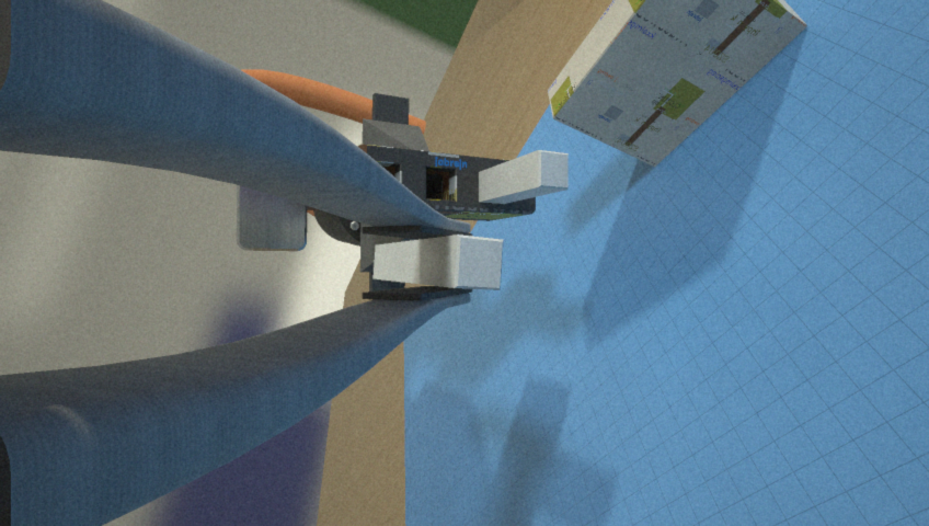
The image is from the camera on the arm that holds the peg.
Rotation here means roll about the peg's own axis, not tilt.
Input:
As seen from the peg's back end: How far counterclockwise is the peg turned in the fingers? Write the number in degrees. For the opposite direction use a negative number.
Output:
-4
